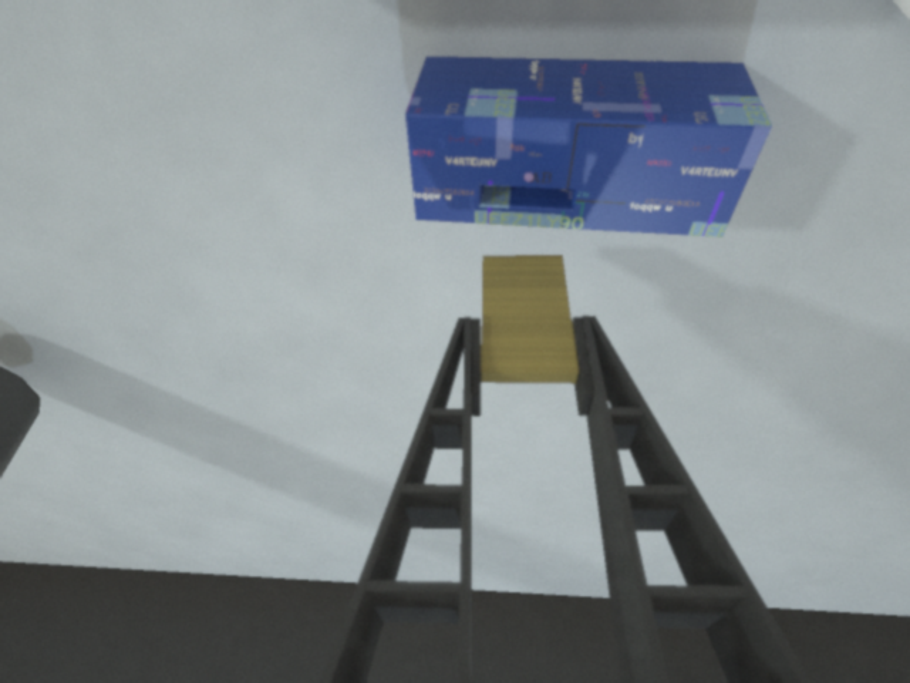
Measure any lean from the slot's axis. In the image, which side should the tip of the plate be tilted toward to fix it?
Right
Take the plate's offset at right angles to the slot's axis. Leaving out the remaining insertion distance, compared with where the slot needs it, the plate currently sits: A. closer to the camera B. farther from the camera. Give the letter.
B
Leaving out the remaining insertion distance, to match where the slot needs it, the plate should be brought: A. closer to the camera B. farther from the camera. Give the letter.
A
